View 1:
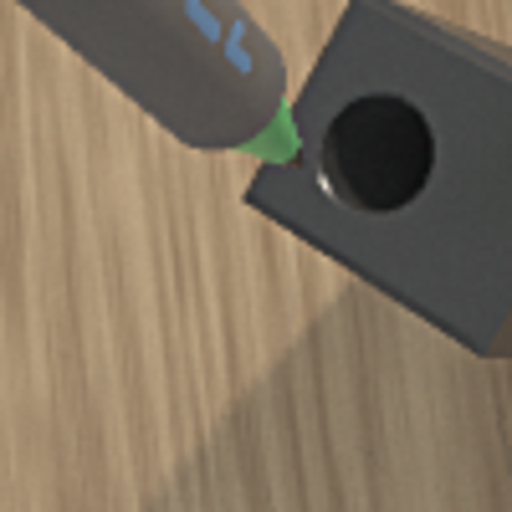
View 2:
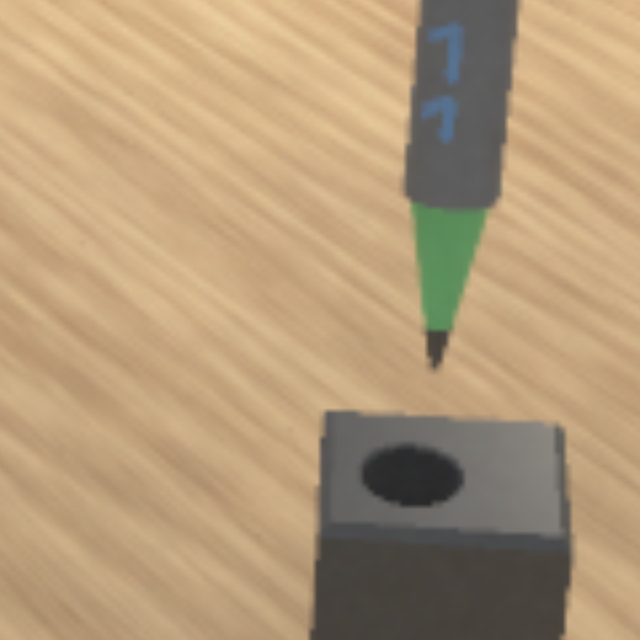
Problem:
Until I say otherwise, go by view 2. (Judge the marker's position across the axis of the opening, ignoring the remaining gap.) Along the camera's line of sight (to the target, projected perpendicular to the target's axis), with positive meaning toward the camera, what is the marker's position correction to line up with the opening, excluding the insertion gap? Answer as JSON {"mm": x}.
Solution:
{"mm": -2.3}
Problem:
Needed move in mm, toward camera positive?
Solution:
-2.3 mm
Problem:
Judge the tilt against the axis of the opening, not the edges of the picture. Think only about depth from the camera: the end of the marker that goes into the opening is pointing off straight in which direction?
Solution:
Toward the camera
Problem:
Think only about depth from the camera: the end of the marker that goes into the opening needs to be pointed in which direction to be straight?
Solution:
Away from the camera
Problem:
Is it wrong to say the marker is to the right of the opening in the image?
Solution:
No
